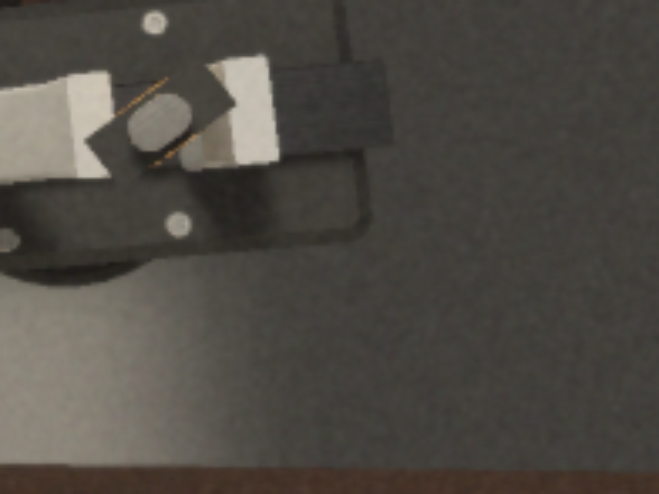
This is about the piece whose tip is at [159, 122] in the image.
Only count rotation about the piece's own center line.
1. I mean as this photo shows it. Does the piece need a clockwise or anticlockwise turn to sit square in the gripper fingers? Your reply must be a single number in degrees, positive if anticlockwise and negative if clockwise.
-31
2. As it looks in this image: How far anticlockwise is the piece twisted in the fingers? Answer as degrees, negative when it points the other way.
31
